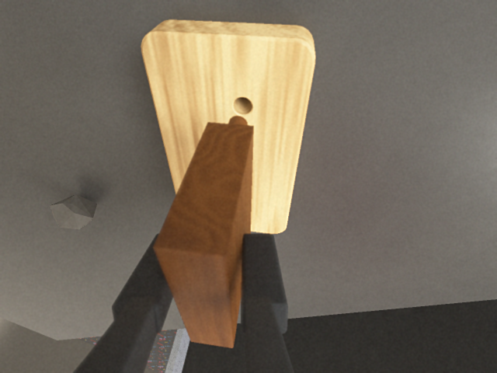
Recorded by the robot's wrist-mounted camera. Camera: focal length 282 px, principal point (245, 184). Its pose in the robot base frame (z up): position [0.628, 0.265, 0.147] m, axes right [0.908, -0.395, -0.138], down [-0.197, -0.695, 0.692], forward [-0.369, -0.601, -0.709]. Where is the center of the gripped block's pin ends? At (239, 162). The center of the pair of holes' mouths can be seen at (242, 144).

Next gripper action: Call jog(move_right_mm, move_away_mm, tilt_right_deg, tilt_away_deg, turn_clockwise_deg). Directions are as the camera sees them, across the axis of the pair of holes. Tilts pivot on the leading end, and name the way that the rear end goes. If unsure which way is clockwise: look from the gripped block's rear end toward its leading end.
jog(-0.2, 0.0, 0, 0, 0)
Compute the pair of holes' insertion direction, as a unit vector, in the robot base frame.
[0.00, 0.00, -1.00]
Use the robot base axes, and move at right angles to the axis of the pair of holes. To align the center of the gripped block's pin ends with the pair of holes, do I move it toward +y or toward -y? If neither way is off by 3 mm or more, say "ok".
ok
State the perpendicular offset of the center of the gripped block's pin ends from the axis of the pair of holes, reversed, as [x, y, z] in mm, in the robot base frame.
[-0.2, 0.1, 0.0]
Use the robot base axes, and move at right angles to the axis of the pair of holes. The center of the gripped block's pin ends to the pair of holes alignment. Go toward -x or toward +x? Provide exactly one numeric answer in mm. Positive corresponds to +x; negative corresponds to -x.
0
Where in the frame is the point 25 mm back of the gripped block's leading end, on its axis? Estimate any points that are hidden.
(227, 211)
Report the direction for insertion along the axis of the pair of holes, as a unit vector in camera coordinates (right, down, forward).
[0.14, -0.69, 0.71]
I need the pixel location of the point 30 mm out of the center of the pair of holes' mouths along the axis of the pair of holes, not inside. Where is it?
(229, 197)
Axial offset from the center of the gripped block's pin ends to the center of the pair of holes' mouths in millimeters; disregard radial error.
11 mm
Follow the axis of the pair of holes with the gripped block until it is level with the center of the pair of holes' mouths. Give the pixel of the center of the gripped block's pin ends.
(243, 144)
